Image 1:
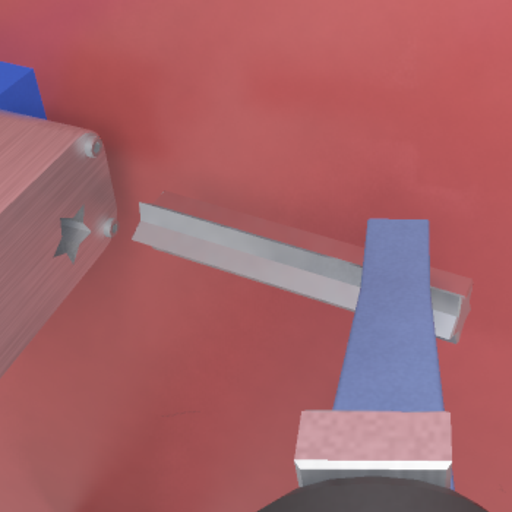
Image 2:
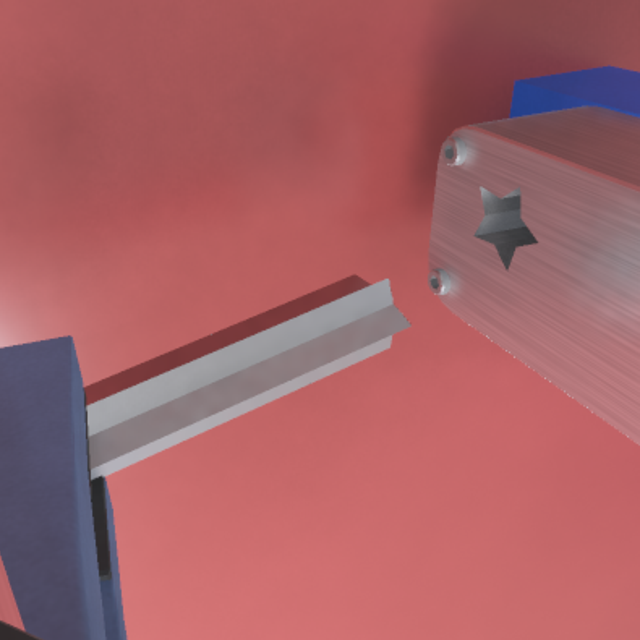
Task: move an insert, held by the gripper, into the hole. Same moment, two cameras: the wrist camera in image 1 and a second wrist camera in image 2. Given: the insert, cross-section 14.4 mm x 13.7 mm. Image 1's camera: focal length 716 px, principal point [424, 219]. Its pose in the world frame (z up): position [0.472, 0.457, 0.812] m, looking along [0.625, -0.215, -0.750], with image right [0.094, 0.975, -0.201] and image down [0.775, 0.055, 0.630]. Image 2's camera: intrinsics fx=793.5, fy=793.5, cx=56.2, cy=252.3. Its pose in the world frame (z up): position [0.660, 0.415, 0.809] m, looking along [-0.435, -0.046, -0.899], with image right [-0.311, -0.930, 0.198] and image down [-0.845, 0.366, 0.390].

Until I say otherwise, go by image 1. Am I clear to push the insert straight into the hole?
Not yet. Swing the insert's rear end 3.2° toward the top of the picture and 11.5° to the far side, pivoting on its tip. Move the insert 8 mm toward the bottom of the picture and 9 mm to the far side. Then guide it straight in.
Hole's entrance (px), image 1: [72, 235]
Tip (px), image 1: [151, 219]
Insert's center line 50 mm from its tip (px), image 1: [340, 276]
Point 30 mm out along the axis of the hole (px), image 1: [186, 262]
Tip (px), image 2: [381, 307]
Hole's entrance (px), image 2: [503, 224]
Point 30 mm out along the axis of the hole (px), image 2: [345, 253]
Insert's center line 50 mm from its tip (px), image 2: [133, 415]
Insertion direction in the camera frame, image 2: [0.98, -0.17, 0.14]
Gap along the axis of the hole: 22 mm
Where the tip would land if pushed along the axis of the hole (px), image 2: [494, 285]
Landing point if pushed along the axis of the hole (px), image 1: [62, 198]
